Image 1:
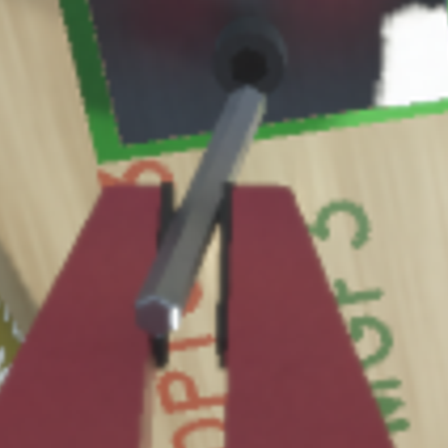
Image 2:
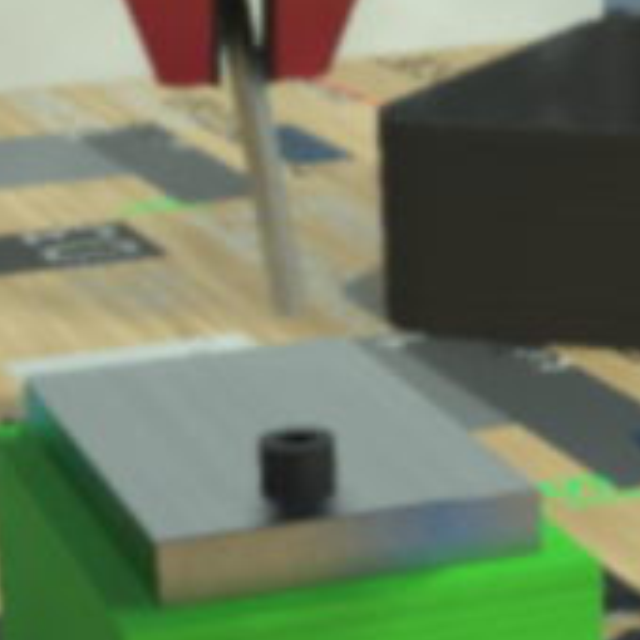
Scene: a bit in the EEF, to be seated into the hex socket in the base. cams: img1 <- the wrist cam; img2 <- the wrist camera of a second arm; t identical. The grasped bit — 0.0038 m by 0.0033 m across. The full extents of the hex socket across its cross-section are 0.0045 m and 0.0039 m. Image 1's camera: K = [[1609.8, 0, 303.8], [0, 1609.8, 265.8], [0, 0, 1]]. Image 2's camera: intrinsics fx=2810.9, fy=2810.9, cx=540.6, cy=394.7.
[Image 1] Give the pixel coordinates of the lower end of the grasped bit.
(247, 102)
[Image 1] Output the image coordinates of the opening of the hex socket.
(248, 66)
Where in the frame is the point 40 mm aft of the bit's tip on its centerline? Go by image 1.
(165, 293)
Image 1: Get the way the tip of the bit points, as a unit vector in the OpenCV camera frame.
[0.13, -0.46, 0.88]
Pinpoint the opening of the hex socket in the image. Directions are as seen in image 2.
(296, 438)
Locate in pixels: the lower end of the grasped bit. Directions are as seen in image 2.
(291, 310)
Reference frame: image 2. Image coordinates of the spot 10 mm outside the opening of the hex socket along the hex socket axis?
(290, 339)
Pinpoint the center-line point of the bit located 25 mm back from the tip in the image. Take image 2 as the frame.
(243, 59)
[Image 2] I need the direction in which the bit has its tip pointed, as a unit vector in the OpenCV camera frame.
[0.15, 0.94, 0.31]
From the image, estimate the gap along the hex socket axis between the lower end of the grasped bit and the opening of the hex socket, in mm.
13 mm
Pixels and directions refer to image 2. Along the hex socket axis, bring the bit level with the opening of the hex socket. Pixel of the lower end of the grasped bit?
(298, 435)
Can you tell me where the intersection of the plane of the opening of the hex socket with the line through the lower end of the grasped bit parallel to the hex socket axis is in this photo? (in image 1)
(251, 59)
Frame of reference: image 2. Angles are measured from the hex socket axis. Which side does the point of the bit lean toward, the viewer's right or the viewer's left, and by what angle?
The viewer's right, 7°
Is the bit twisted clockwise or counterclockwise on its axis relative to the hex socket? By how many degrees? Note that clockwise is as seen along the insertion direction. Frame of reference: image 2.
Can't tell exactly from this view: somewhere between 21° clockwise and 9° counterclockwise. I'd look again from closer, or from another side.
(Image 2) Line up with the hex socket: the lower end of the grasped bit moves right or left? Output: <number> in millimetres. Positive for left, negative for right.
0
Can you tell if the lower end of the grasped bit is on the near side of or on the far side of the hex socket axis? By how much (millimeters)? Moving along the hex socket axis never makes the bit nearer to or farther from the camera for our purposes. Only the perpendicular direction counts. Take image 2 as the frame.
Far side, 1 mm
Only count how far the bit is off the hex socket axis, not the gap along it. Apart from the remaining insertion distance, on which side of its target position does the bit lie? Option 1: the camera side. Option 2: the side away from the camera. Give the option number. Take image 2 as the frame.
2
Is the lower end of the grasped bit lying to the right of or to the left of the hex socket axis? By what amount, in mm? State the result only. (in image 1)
0 mm
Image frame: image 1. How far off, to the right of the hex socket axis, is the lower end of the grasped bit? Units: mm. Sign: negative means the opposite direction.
0
